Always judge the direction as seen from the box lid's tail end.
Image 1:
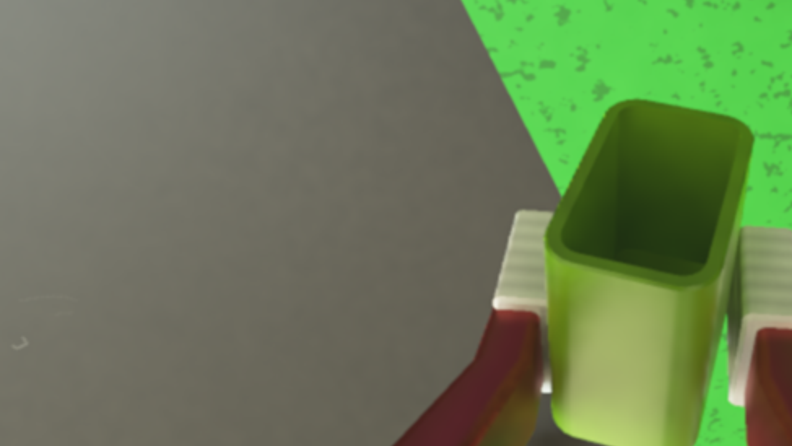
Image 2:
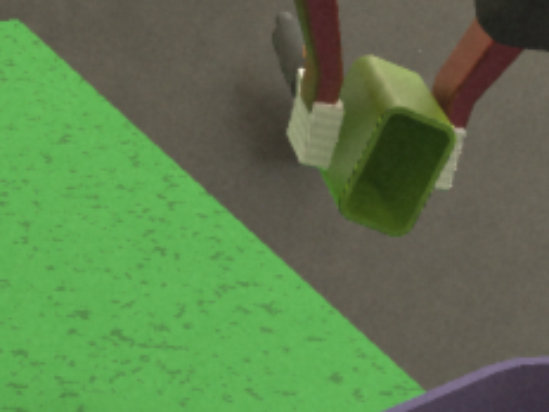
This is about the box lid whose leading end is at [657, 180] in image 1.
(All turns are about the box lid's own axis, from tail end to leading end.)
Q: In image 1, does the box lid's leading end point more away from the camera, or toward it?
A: toward
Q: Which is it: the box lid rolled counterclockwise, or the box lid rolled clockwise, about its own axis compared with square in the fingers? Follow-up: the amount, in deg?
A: 11 deg counterclockwise
